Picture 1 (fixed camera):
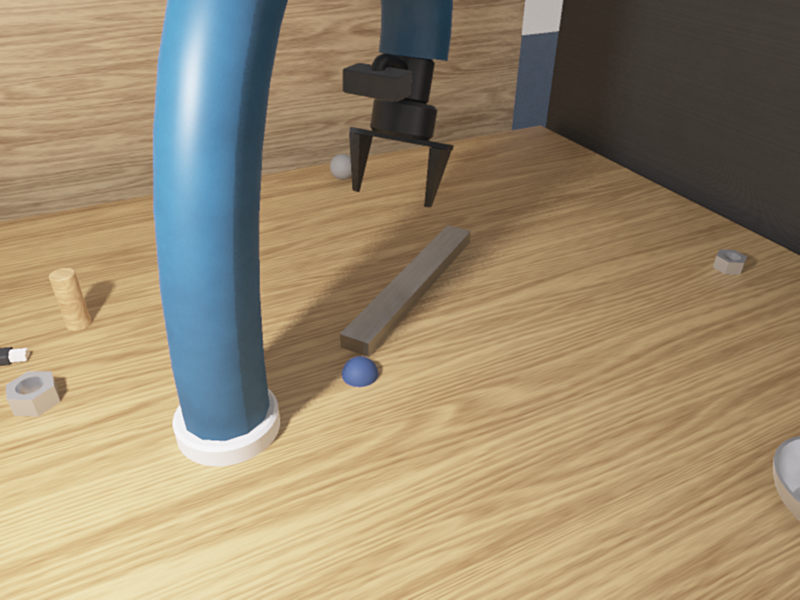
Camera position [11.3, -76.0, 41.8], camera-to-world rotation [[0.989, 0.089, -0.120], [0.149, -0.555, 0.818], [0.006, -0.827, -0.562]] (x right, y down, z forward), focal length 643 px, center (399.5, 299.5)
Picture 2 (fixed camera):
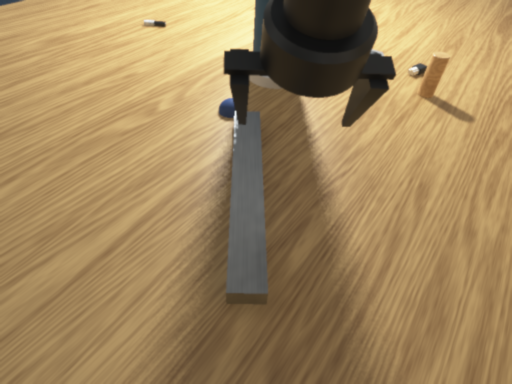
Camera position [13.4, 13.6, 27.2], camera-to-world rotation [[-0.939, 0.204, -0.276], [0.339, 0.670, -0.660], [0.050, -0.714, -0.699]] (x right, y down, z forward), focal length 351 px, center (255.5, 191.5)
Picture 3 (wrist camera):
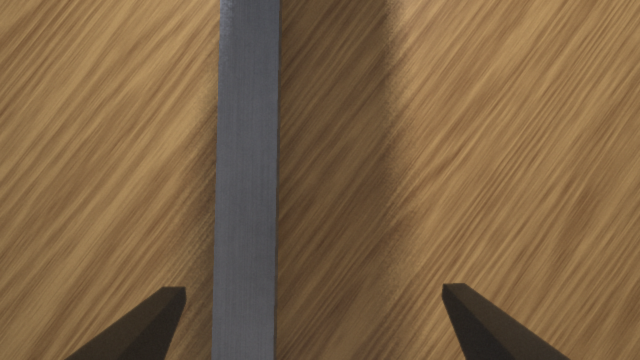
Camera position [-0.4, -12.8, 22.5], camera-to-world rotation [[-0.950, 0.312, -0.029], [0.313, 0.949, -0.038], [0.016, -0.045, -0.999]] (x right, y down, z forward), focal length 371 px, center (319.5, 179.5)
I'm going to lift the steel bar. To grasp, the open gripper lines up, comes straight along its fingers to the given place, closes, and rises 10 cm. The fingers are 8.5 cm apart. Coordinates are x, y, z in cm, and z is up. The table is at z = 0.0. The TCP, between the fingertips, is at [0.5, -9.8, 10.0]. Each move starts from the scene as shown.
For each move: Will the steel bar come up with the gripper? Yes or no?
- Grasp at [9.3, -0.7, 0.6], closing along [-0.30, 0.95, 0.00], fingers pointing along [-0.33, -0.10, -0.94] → No
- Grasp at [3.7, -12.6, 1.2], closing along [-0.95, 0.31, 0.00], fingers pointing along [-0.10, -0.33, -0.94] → Yes
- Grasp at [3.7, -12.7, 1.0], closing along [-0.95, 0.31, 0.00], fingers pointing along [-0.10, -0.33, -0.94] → Yes
